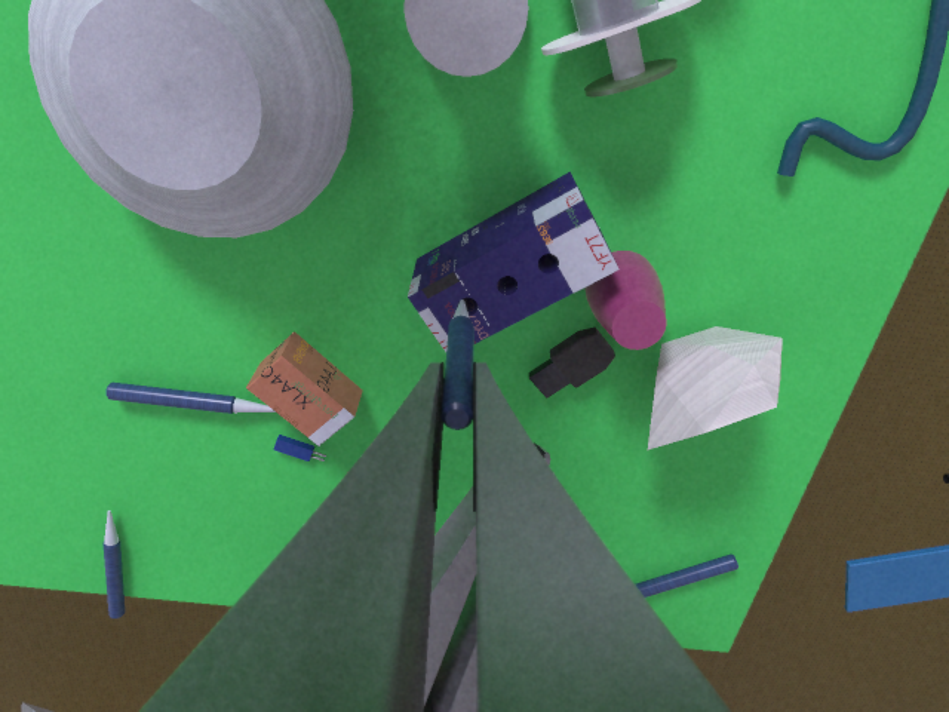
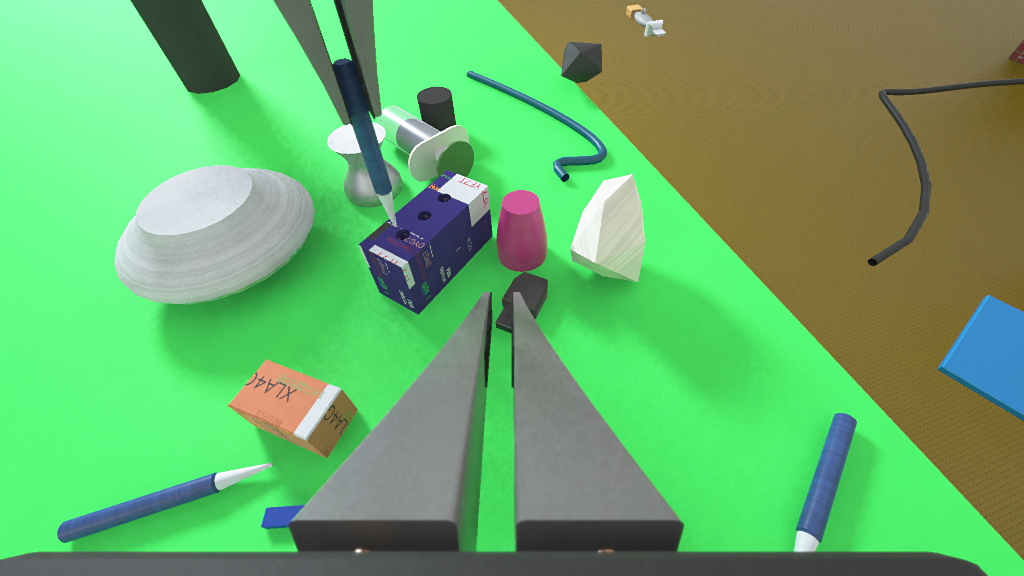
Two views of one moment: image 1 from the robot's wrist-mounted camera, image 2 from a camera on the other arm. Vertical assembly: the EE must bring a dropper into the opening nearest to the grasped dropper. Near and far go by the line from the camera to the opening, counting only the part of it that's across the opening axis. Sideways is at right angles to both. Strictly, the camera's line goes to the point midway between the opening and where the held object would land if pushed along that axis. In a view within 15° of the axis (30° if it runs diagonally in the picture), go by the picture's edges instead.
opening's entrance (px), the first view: (467, 306)
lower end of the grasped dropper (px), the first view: (462, 301)
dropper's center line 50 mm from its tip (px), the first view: (458, 378)
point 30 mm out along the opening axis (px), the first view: (465, 352)
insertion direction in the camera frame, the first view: [0.01, -0.49, 0.87]
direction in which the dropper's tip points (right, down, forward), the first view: [0.00, -0.45, 0.89]
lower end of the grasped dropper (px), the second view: (395, 225)
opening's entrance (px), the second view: (402, 234)
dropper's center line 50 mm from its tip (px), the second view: (360, 117)
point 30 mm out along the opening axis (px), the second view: (384, 178)
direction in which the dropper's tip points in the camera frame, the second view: [0.04, 0.66, 0.75]
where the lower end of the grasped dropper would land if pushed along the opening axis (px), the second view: (396, 231)
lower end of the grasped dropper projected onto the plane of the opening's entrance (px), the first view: (462, 297)
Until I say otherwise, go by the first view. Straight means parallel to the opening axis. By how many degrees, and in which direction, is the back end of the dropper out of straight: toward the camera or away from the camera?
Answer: 2°, toward the camera
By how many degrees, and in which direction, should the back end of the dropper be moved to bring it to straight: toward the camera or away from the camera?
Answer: 2°, away from the camera
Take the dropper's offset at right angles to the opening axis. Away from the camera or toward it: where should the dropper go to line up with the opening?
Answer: Away from it
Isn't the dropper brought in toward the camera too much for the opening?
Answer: Yes
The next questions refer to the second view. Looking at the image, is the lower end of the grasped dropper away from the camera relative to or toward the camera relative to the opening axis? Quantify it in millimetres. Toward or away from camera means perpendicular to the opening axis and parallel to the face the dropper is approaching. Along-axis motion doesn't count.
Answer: away, 3.3 mm
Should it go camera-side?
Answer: Yes.
